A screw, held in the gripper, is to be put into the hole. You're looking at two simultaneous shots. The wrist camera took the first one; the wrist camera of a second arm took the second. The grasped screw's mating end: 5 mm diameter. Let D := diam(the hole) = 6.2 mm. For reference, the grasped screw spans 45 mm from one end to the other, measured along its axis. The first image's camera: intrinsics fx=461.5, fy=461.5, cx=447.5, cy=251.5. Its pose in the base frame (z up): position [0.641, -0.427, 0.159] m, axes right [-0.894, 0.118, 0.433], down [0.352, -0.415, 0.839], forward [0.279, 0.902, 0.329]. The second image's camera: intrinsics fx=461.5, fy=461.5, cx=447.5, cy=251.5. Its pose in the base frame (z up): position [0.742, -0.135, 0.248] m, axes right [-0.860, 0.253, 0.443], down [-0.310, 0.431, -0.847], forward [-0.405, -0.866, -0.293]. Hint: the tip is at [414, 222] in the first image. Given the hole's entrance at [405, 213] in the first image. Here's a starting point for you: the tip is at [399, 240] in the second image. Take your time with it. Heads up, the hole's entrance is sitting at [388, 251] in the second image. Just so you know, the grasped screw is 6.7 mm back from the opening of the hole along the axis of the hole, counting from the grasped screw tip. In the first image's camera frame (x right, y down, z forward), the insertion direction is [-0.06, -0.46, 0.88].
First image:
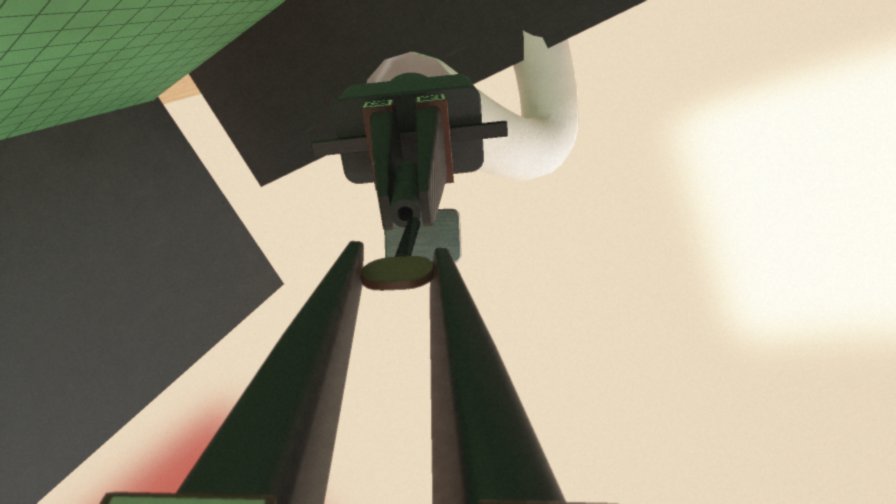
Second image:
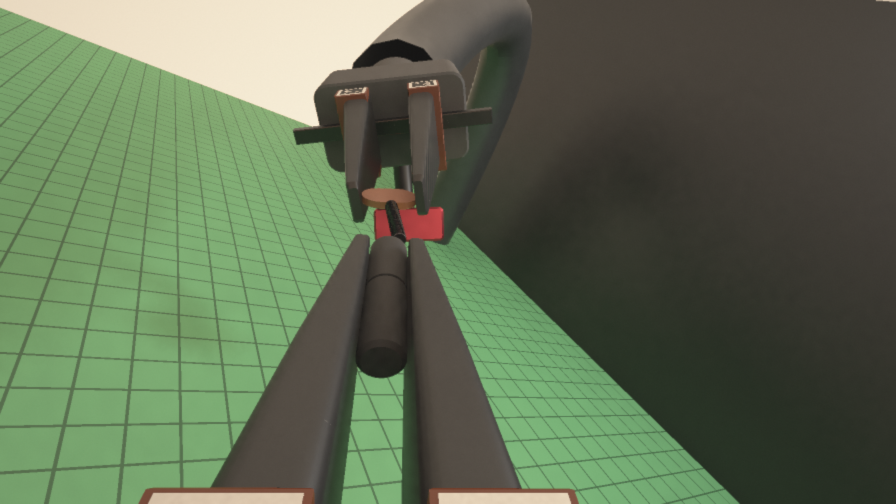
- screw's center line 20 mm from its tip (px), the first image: [406, 246]
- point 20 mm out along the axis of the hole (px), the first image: [403, 236]
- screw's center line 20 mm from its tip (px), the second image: [393, 216]
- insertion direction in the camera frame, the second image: [0.08, 0.49, -0.87]
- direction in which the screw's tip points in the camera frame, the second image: [0.20, 0.46, -0.86]
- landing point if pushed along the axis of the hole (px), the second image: [399, 249]
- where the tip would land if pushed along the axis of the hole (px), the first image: [414, 215]
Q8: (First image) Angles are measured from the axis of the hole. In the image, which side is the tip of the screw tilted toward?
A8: Right
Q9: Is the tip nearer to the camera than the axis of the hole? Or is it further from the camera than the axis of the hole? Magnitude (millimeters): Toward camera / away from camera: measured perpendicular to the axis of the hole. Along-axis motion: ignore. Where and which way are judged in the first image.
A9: further, 0.5 mm
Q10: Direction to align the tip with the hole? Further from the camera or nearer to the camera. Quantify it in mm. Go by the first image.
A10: nearer, 0.5 mm
